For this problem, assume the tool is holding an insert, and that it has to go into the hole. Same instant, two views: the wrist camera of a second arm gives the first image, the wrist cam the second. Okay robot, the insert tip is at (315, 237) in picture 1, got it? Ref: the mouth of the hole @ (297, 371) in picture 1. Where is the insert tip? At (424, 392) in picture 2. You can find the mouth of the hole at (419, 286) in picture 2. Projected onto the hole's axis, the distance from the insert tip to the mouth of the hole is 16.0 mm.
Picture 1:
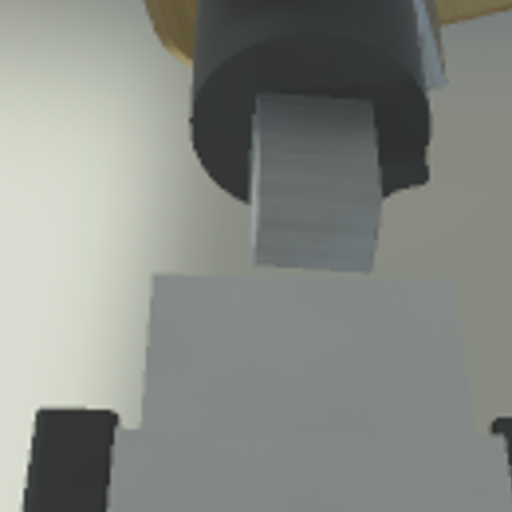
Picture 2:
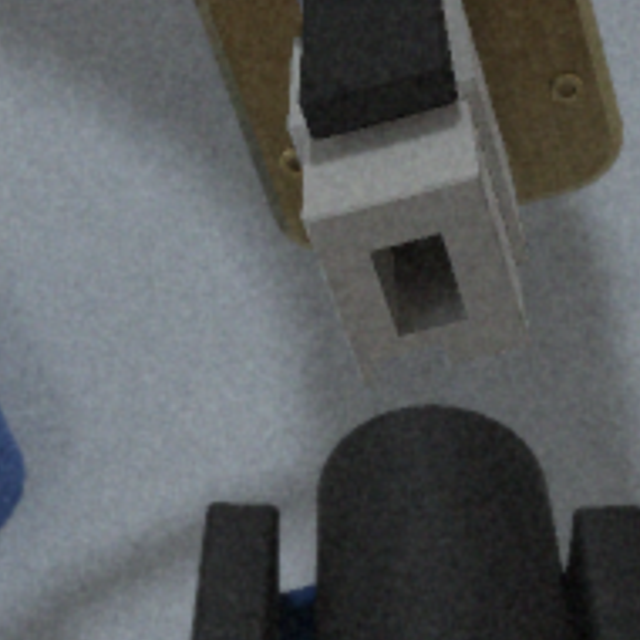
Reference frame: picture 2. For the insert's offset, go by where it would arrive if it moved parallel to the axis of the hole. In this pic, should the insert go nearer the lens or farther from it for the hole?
Nearer

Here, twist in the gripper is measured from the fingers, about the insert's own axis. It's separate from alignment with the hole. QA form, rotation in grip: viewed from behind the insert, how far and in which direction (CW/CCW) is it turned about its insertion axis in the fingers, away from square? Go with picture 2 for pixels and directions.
21° CCW

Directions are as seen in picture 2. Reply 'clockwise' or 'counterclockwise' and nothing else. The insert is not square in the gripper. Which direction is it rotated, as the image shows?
counterclockwise

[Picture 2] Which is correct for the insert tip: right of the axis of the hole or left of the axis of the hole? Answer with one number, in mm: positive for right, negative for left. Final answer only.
-0.5

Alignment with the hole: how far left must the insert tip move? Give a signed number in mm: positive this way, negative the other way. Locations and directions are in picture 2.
-0.5
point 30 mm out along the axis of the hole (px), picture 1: (291, 151)
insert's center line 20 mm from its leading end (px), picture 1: (309, 107)
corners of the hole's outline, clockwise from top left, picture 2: (368, 251), (441, 232), (468, 319), (398, 337)
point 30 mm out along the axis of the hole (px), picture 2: (435, 468)
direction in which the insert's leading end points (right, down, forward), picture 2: [-0.02, -0.36, 0.93]
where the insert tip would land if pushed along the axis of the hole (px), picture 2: (416, 301)
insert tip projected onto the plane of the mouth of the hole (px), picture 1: (321, 363)

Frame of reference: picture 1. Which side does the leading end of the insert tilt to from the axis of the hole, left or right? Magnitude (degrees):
0°

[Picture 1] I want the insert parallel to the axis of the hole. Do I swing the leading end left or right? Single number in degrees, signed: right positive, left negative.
0

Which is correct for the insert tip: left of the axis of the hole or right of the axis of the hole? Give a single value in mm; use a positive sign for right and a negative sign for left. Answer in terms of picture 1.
1.7

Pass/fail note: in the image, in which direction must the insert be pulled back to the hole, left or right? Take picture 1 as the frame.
Left
